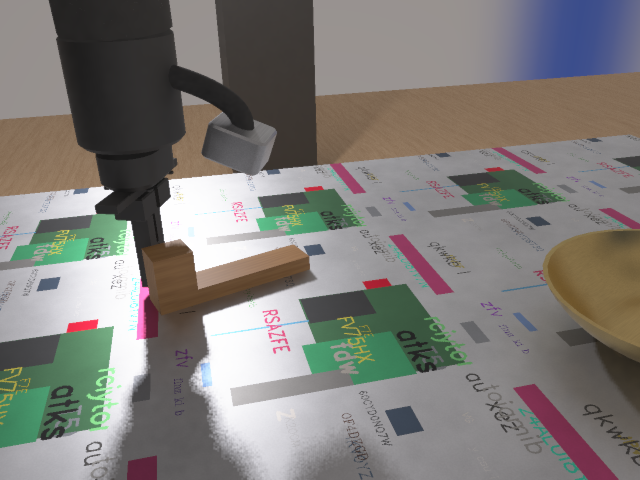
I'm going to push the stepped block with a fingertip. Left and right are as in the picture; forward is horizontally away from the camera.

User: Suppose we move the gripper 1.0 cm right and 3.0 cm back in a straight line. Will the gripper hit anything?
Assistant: Yes.
